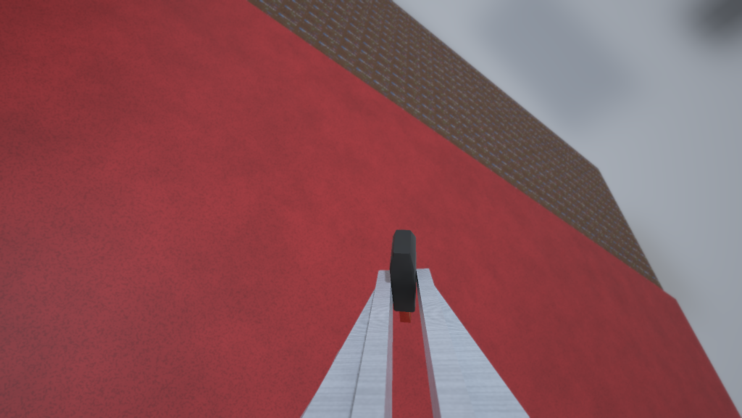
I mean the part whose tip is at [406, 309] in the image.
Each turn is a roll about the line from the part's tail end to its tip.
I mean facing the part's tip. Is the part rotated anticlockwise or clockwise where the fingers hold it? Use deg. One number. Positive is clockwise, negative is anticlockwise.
-6

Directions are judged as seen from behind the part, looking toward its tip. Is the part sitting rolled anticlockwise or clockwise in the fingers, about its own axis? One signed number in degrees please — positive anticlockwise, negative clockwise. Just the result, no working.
-6

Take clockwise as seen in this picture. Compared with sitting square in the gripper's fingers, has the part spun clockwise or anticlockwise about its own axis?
clockwise
